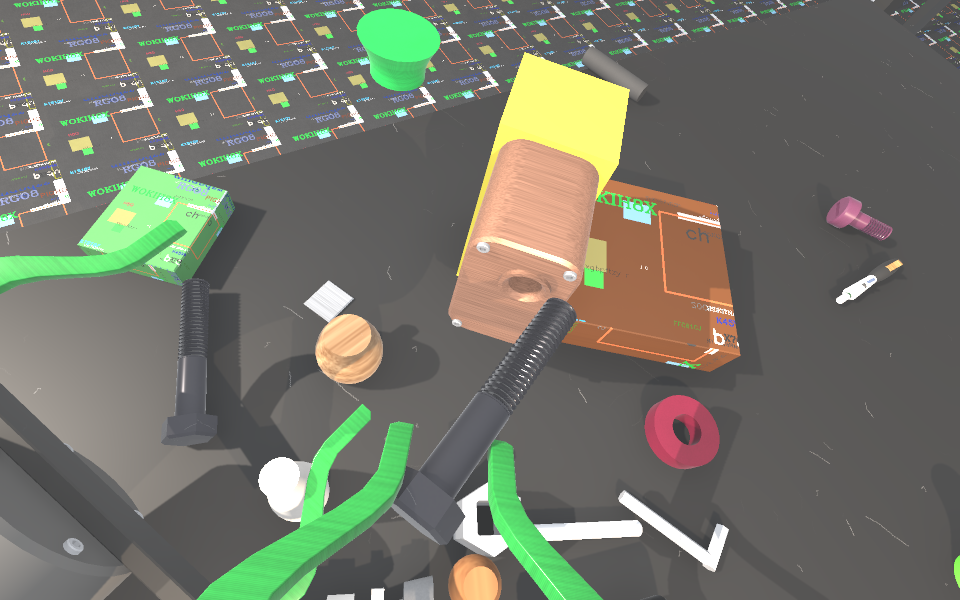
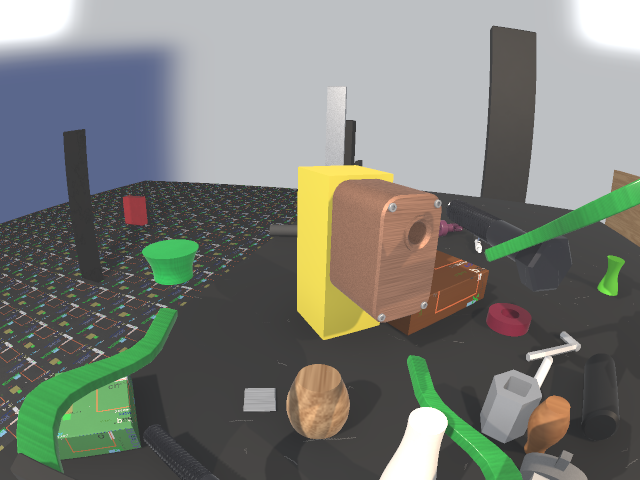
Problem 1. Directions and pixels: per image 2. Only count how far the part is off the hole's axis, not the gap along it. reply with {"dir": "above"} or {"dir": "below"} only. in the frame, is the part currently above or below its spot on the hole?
{"dir": "above"}

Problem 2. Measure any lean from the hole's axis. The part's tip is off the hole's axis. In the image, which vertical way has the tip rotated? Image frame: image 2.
Up

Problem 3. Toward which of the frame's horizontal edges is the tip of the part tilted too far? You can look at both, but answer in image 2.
Toward the top edge

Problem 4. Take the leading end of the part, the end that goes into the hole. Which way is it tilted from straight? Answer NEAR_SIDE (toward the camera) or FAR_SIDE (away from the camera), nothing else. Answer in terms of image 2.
FAR_SIDE

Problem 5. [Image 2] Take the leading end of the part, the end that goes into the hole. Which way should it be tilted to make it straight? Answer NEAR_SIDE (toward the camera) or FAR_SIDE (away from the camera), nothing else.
NEAR_SIDE

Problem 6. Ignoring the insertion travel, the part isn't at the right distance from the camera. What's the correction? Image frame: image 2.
Bring it closer to the camera.
